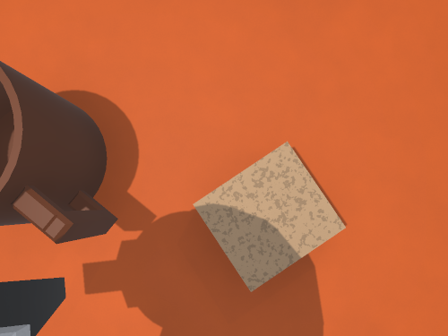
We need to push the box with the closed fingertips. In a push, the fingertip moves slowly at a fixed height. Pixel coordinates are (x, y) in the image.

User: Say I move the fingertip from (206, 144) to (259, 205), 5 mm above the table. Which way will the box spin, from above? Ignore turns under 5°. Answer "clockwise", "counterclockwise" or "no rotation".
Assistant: no rotation
